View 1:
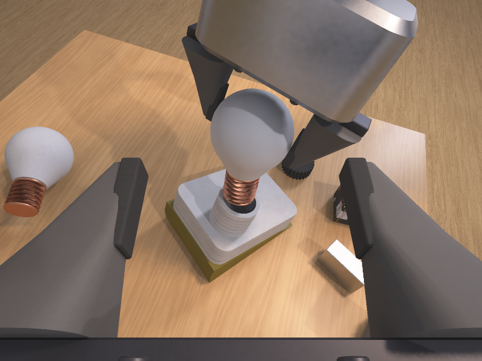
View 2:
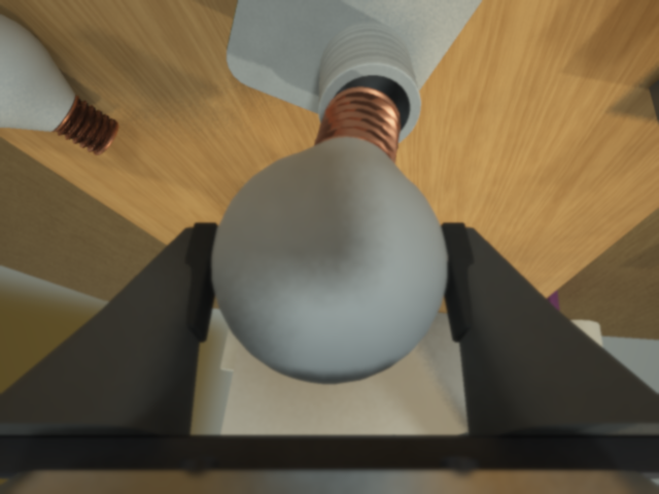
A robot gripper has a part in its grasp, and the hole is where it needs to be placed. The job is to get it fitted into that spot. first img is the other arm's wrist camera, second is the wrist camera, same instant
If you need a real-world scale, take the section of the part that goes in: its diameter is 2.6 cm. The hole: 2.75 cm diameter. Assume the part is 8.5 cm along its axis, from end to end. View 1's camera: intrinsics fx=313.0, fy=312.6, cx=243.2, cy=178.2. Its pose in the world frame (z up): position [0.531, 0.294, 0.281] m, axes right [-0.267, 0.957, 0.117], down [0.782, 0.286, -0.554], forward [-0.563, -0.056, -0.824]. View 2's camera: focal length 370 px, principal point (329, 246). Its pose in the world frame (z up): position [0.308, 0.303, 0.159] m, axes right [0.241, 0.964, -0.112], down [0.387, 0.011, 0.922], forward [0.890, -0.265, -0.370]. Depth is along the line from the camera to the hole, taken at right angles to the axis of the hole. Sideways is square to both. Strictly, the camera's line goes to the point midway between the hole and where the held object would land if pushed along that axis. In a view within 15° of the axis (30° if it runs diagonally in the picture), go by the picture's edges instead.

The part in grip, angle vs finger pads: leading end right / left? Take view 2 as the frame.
right
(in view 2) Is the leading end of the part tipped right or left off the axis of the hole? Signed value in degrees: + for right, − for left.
11
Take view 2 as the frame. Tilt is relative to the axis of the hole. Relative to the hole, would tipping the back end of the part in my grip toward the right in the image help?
Yes
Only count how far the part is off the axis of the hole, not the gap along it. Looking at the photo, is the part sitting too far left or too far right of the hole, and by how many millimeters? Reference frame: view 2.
Too far left, 3 mm
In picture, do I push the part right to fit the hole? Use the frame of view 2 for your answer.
Yes
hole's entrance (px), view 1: (239, 199)
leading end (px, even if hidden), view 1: (238, 194)
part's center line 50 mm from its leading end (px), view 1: (249, 142)
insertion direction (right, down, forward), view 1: [-0.33, 0.65, 0.68]
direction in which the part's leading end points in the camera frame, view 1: [-0.16, 0.74, 0.65]
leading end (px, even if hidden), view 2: (362, 121)
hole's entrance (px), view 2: (369, 114)
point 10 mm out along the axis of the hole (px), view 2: (371, 132)
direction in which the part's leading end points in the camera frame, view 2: [0.19, -0.79, 0.58]
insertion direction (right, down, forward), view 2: [0.00, -0.81, 0.59]
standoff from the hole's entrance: 4 mm
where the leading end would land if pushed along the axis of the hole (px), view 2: (361, 114)
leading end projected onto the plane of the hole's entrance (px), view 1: (237, 197)
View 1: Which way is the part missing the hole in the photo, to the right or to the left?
It's missing it to the left.
